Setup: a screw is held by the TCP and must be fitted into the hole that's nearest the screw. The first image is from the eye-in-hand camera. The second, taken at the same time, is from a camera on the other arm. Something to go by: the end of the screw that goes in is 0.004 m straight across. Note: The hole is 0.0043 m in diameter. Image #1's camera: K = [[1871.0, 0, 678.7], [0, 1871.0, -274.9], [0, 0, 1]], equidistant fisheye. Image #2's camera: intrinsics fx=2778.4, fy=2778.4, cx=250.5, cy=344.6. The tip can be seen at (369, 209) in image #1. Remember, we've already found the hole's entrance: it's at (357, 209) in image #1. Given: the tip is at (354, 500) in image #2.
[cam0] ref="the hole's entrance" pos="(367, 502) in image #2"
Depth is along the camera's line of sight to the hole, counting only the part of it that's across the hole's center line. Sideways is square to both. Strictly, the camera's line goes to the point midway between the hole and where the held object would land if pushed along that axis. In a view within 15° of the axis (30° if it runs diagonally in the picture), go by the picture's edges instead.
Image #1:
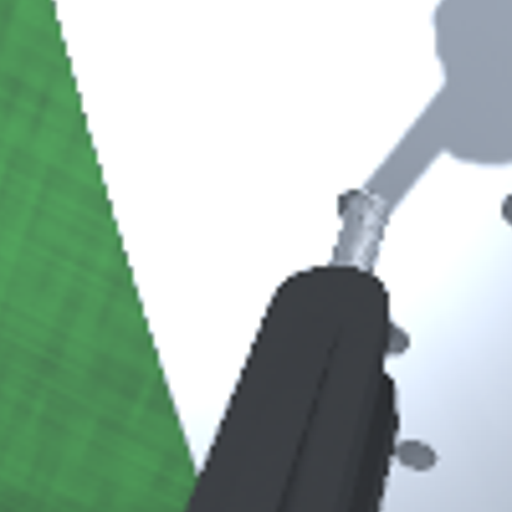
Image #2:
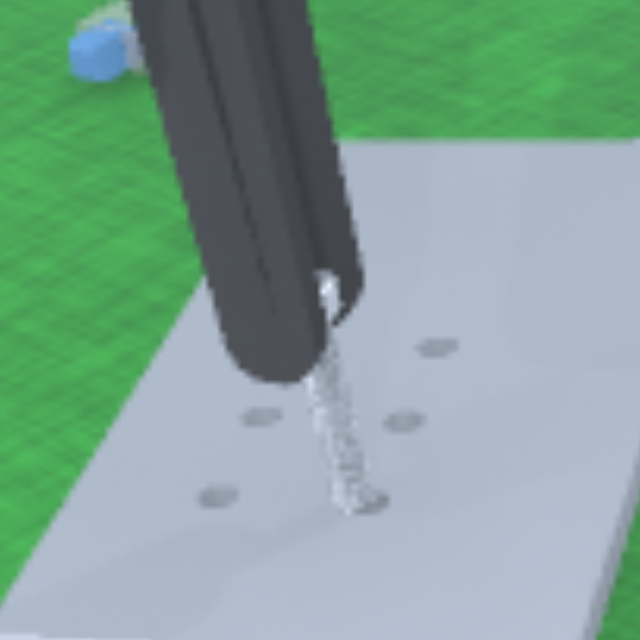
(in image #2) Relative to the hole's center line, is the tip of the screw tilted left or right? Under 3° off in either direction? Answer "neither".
right
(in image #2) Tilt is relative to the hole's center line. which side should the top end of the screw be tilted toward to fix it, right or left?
right
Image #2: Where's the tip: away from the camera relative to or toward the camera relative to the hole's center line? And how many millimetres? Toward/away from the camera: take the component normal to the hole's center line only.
0.2 mm away
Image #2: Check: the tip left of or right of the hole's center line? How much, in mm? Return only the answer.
1.2 mm left
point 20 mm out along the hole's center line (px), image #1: (296, 354)
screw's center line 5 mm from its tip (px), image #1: (359, 241)
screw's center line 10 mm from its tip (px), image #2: (333, 414)
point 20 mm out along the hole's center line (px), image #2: (342, 321)
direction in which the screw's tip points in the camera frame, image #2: [0.22, 0.85, 0.48]
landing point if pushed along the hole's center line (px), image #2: (354, 503)
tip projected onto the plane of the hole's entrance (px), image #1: (370, 207)
